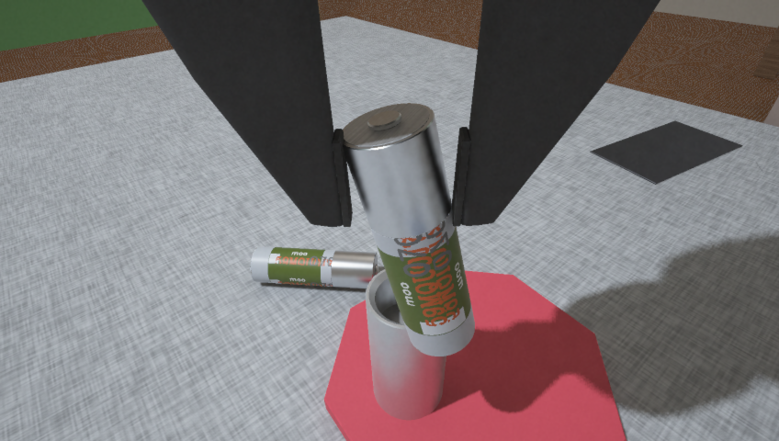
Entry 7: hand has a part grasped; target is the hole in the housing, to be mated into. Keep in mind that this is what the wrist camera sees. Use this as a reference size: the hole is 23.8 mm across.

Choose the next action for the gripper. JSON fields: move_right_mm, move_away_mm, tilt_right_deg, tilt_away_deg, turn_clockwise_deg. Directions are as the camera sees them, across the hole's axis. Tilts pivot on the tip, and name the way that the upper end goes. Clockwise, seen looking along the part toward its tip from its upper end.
{"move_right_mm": -11.2, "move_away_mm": 15.5, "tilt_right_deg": 13, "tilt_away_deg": 1, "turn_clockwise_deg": 0}
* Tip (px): (441, 327)
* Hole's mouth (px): (408, 293)
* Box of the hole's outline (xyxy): [374, 269, 442, 320]
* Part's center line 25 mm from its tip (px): (425, 271)
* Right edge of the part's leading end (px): (475, 325)
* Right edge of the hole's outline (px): (442, 295)
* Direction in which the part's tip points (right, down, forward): [0.24, 0.77, 0.58]
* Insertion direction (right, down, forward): [0.02, 0.79, 0.61]
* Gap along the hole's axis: 2.2 mm
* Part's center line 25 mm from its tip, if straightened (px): (446, 270)
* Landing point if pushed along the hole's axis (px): (440, 332)
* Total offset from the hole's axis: 19.2 mm
